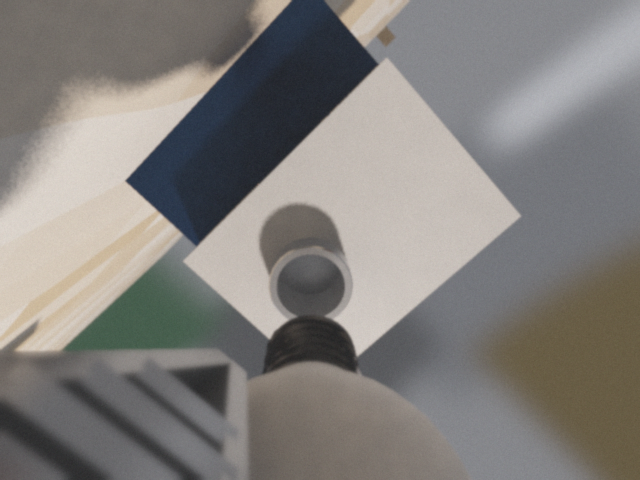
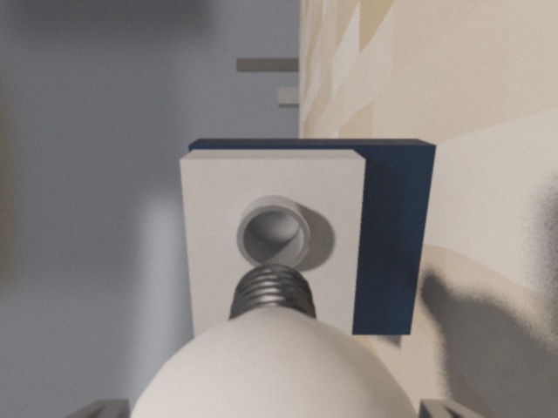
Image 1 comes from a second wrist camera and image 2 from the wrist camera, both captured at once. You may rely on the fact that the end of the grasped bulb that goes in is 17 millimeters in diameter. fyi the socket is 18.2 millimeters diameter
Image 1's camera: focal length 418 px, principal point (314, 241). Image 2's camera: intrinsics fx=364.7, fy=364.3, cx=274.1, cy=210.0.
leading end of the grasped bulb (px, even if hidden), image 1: (311, 353)
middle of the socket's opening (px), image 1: (310, 287)
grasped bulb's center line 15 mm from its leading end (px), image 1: (311, 404)
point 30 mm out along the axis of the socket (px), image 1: (313, 343)
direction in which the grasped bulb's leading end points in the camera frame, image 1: [-0.01, -0.26, 0.97]
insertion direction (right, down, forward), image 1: [-0.02, -0.26, 0.97]
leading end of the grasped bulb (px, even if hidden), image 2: (272, 297)
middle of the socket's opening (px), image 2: (273, 239)
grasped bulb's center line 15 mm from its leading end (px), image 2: (273, 343)
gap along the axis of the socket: 33.2 mm
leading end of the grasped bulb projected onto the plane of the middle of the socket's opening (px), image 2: (273, 237)
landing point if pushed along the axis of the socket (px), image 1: (309, 288)

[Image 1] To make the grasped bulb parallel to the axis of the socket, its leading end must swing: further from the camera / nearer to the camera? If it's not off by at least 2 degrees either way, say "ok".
ok

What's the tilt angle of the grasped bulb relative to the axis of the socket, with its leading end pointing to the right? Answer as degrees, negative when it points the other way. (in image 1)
1.0

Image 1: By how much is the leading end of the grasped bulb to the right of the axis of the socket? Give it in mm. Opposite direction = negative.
-0.4
